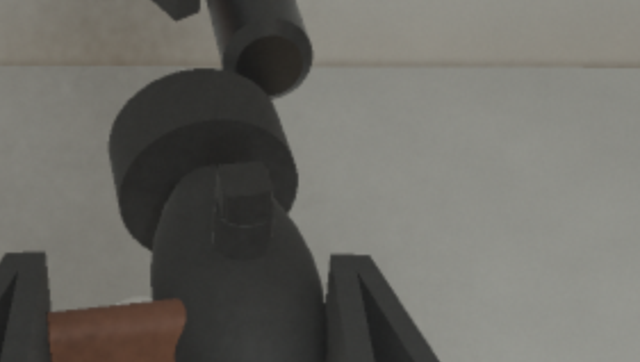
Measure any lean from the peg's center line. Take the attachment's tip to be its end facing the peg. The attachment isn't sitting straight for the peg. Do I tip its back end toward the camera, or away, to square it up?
Toward
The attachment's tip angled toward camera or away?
toward
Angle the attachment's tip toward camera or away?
away
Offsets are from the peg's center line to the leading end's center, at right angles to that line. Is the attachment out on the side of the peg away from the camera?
Yes
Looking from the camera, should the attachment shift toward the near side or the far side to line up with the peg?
Near side
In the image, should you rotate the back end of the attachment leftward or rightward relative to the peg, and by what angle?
Leftward, 3°
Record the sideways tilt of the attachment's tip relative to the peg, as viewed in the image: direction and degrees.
Left, 3°
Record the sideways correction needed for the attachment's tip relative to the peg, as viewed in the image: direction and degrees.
Right, 3°
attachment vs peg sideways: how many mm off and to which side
9 mm, left
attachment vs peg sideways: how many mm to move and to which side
9 mm, right
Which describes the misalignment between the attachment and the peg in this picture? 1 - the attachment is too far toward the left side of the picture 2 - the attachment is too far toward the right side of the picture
1
